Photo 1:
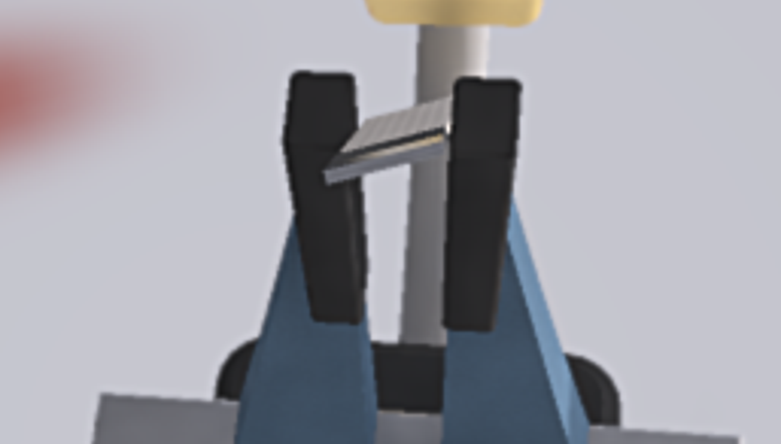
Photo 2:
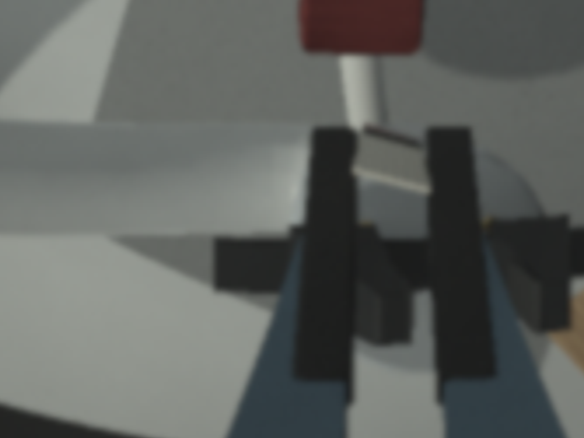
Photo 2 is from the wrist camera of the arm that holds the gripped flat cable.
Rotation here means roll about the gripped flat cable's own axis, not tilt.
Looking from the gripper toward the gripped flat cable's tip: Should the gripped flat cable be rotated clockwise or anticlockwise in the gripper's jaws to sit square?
anticlockwise
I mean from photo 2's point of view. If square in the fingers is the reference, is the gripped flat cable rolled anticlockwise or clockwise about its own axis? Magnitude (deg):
17 deg clockwise
